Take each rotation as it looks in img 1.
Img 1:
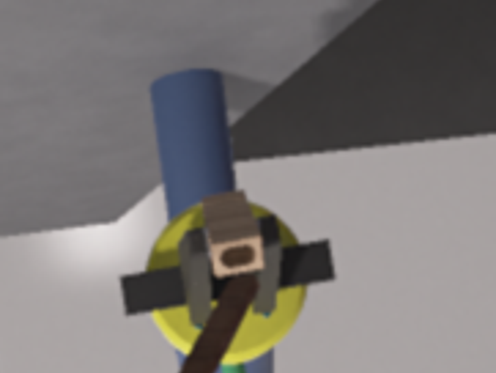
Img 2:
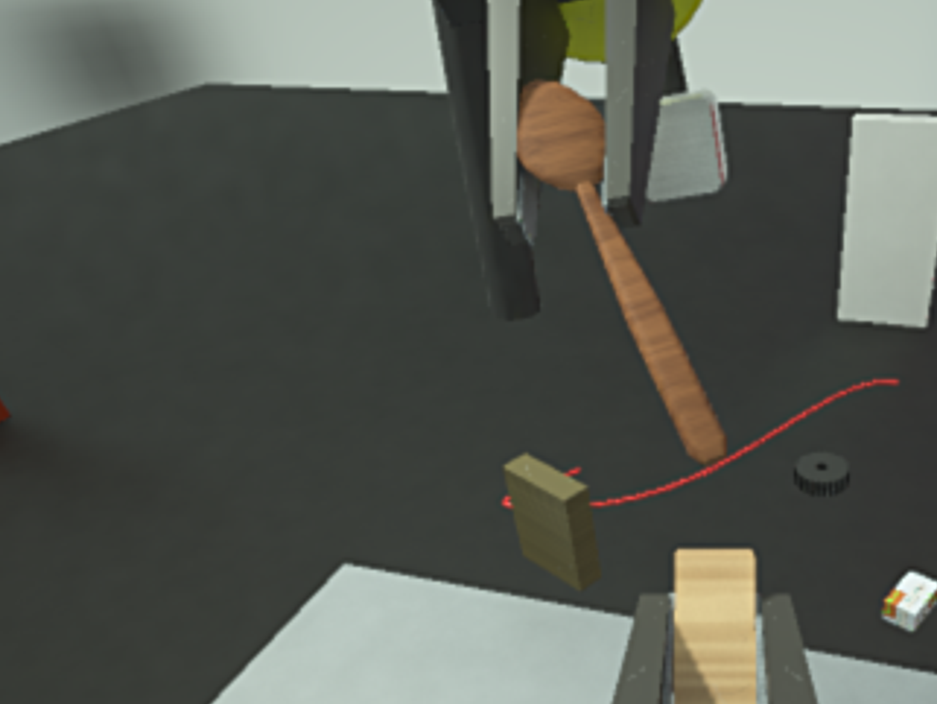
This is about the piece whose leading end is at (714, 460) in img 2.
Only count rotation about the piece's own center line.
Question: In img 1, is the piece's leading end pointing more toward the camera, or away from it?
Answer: Away
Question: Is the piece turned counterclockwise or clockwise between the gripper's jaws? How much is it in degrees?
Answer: Counterclockwise, 18°
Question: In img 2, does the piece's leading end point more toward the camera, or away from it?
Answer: Toward
